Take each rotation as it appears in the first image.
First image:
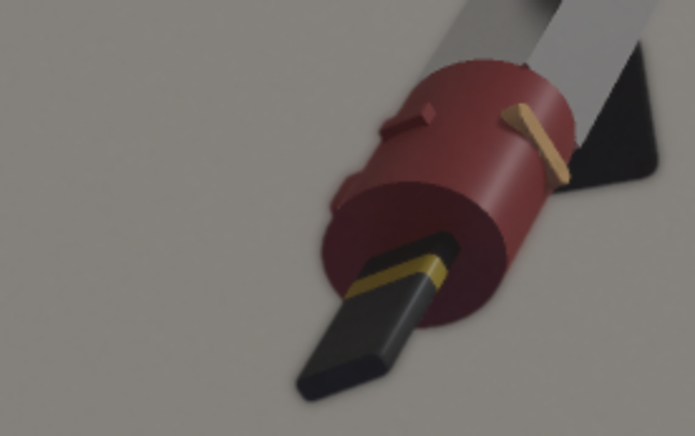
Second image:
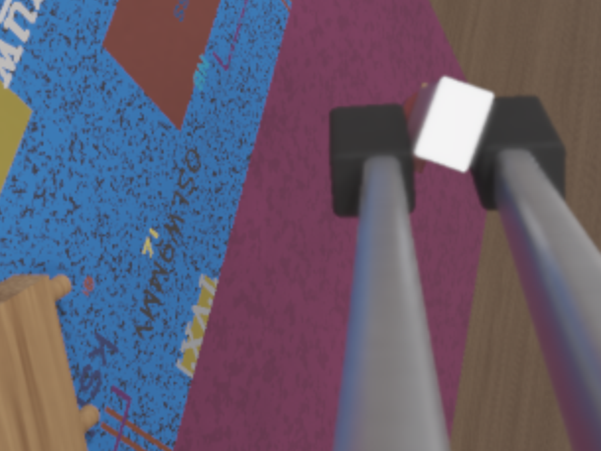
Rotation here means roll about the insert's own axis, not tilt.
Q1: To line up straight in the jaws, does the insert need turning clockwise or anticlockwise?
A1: clockwise
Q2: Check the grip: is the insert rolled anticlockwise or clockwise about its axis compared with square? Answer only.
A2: anticlockwise
